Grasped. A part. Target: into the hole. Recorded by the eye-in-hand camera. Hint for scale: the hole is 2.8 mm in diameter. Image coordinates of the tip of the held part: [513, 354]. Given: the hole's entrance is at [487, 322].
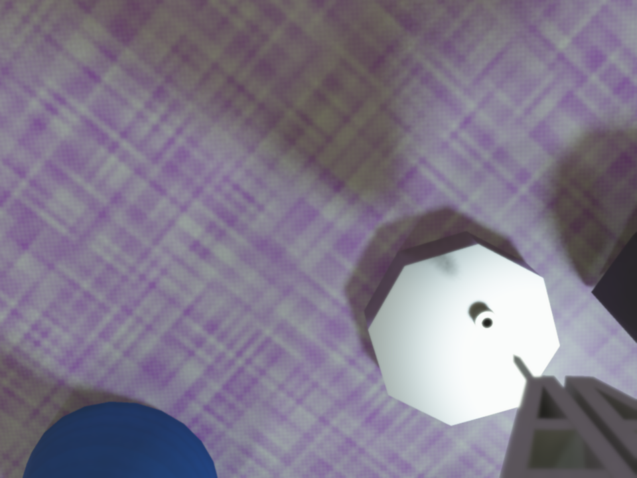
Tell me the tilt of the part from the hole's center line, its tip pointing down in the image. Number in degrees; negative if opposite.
0
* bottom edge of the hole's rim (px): [486, 328]
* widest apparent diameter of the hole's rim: 12 px
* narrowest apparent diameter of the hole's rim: 11 px
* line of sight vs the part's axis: 27°
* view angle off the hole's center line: 24°
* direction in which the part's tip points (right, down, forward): [-0.01, -0.24, 0.97]
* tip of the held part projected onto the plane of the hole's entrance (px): [491, 323]
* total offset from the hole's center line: 1.0 mm
